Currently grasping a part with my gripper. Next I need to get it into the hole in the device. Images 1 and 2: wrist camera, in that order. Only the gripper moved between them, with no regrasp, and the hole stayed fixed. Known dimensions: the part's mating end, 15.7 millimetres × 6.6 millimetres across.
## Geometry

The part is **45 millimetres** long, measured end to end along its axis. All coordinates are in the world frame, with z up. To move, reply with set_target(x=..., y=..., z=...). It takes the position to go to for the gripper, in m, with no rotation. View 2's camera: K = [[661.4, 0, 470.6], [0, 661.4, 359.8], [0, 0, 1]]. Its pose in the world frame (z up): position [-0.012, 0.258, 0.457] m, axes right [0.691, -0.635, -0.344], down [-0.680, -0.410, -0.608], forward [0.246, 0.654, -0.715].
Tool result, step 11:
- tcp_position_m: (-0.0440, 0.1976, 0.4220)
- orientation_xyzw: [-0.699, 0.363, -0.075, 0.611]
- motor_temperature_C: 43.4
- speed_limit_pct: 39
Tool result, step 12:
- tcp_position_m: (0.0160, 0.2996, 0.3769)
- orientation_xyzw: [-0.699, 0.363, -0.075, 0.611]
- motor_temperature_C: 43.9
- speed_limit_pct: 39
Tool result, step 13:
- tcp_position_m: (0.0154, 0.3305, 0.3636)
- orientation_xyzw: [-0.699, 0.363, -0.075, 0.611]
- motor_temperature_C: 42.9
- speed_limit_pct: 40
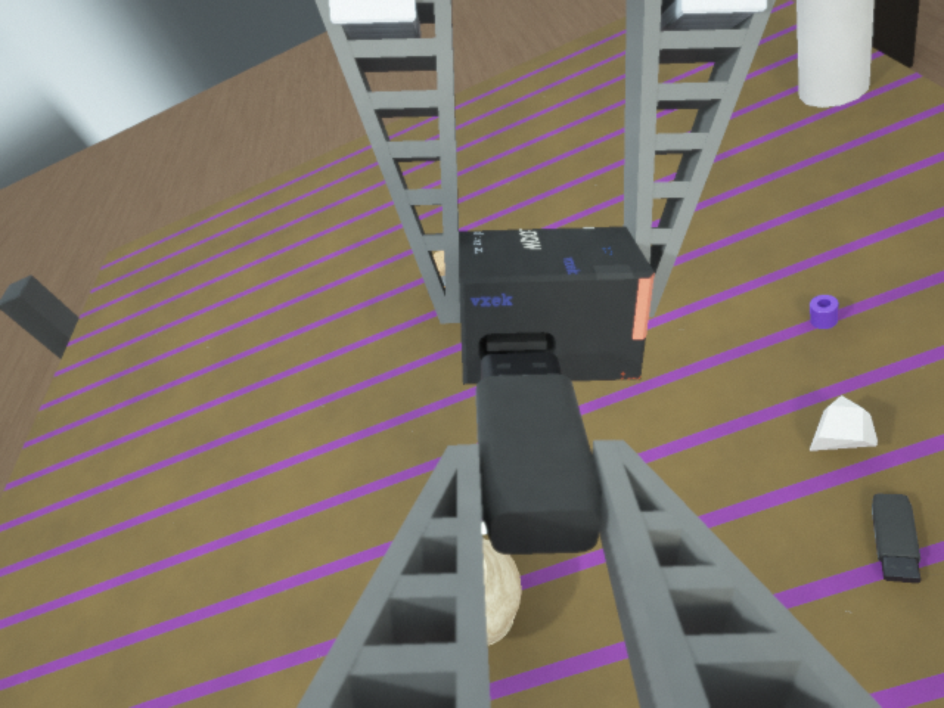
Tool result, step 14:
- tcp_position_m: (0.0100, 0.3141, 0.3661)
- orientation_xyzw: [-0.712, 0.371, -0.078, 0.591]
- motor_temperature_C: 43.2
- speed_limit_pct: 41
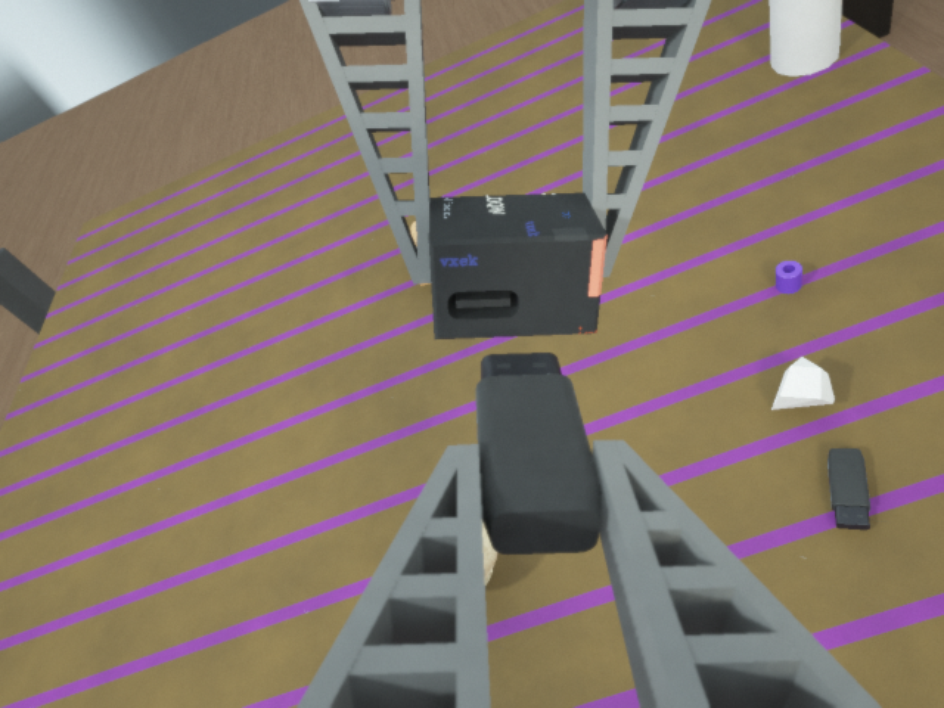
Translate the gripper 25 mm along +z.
set_target(x=0.0100, y=0.3141, z=0.3911)
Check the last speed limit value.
41%
